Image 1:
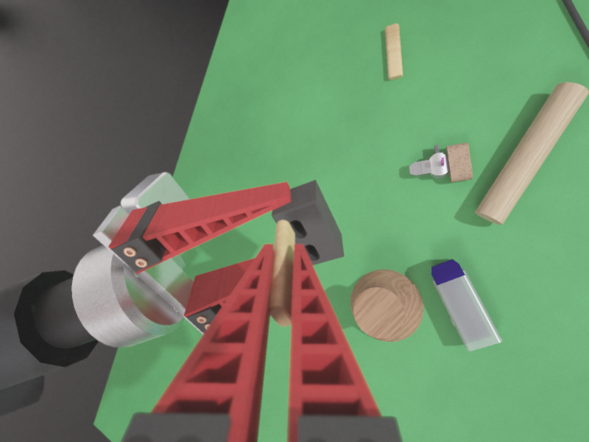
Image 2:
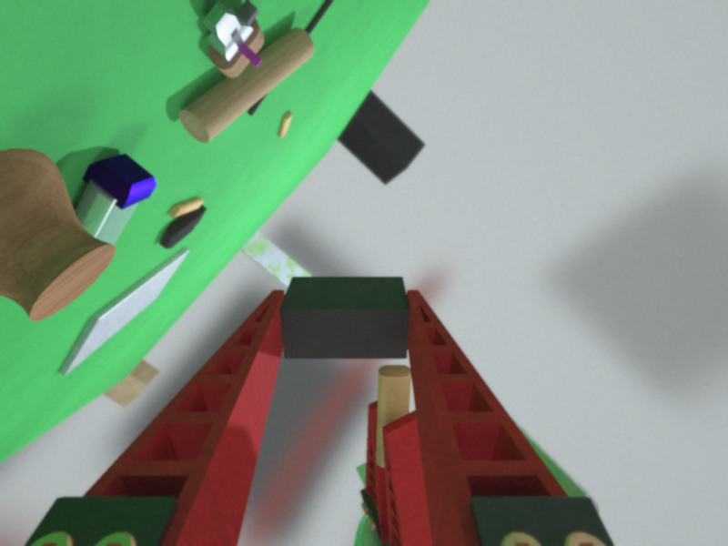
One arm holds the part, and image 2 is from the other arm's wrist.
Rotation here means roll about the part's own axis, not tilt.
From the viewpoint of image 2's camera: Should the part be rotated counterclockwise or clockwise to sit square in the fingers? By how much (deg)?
23.4° counterclockwise
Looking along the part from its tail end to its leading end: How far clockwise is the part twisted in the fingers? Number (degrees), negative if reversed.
-23.4
